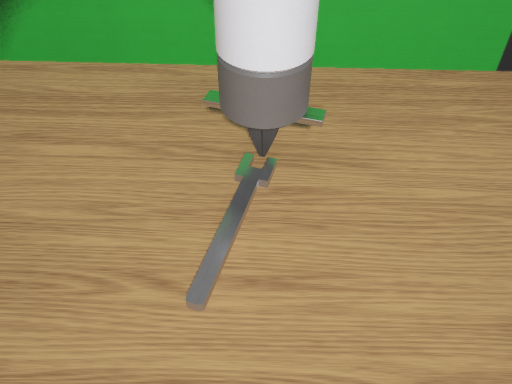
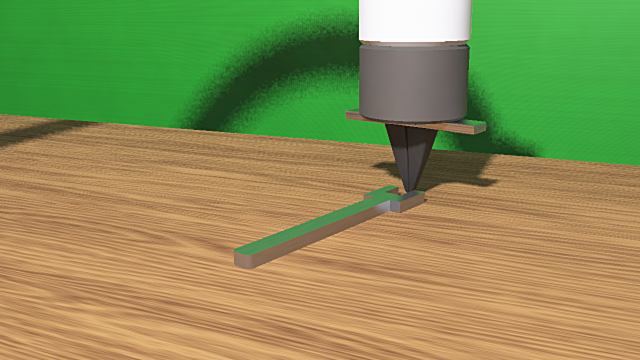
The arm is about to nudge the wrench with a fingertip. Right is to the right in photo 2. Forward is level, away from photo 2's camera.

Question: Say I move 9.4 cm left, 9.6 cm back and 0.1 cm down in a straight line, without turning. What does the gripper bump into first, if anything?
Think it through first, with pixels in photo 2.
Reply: Path of the gripper's tip: [410, 191] to [262, 243]
Height above the table: 0.4 cm to 0.3 cm
After 1.9 cm, a finger hits the wrench at [394, 194].
Answer: The wrench
